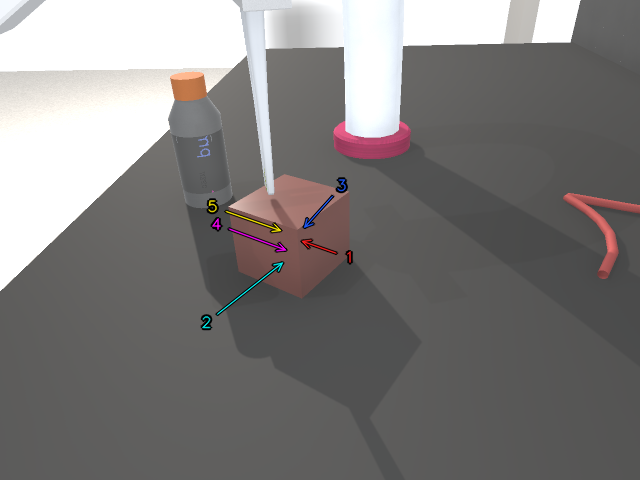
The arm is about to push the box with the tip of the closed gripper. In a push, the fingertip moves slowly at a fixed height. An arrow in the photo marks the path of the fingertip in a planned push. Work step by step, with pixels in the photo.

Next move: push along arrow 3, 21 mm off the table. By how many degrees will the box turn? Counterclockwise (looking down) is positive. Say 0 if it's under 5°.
Center of mass: (292, 232)
Path: (332, 196) to (304, 227)
The line of the push goes through the center of mass.
That leaves almost no lever to turn it.
Answer: 0
